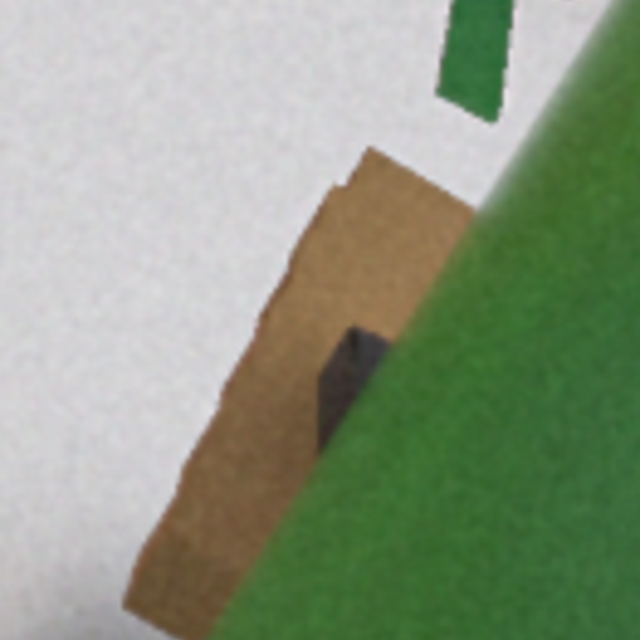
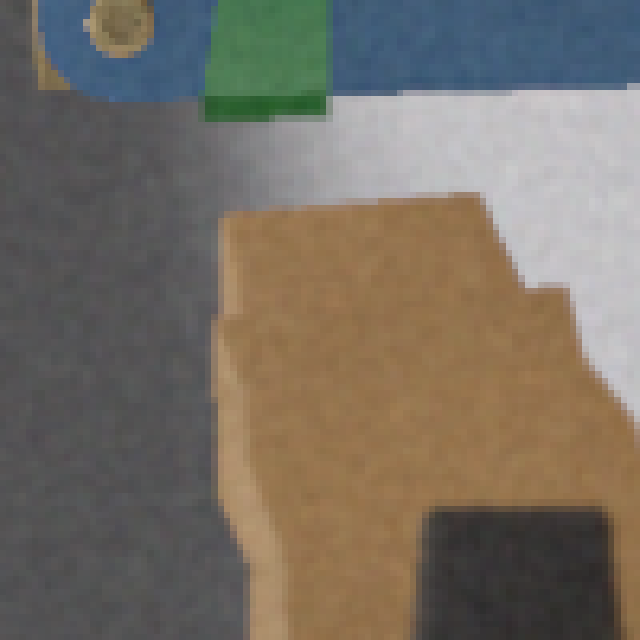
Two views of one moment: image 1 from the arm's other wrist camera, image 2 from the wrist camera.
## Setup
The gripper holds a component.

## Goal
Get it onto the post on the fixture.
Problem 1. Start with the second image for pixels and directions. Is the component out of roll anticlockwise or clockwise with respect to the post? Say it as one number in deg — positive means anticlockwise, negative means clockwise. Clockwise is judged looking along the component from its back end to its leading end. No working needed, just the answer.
1
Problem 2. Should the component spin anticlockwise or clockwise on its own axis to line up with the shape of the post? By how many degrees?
Clockwise, 1°
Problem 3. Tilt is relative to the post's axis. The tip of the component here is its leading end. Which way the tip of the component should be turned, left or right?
It should be turned to the right.
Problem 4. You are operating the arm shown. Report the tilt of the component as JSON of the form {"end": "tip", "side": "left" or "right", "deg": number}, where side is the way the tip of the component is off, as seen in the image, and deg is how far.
{"end": "tip", "side": "left", "deg": 8}
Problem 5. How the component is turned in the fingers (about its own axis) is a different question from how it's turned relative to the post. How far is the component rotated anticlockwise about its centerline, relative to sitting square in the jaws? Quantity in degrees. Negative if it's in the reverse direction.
0
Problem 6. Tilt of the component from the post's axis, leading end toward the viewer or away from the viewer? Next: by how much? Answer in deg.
Toward, 5°
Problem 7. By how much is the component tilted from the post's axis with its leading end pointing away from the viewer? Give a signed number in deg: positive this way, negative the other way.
-5
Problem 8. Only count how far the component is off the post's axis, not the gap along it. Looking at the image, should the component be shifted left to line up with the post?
Yes
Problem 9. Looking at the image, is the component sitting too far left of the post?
No
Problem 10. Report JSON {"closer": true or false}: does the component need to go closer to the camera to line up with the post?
{"closer": true}
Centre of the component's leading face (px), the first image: (409, 206)
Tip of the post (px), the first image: (467, 105)
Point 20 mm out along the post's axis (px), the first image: (449, 222)
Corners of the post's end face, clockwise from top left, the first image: (441, 84), (500, 116), (493, 126), (434, 94)
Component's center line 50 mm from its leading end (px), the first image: (282, 514)
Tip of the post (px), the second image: (265, 107)
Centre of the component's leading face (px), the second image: (352, 269)
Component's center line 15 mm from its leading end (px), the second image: (410, 435)
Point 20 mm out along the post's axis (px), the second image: (255, 234)
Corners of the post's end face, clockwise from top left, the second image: (201, 97), (328, 93), (328, 118), (202, 122)
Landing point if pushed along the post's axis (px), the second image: (348, 123)
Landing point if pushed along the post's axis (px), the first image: (433, 76)
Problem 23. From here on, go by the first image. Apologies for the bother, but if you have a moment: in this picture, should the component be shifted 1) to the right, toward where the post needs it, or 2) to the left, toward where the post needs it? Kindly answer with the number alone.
1
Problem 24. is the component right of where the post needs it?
no
